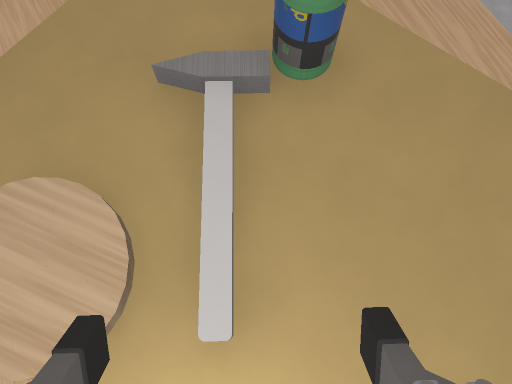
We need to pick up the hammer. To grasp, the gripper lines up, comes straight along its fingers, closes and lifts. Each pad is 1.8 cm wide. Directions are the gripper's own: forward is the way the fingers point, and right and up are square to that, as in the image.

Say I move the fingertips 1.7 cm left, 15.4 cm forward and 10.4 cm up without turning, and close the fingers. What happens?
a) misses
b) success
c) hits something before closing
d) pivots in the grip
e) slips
a

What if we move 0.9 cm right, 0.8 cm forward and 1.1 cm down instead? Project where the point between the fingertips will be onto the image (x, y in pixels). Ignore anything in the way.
(259, 345)

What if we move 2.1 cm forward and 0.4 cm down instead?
(236, 312)

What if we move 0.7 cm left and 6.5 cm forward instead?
(225, 260)
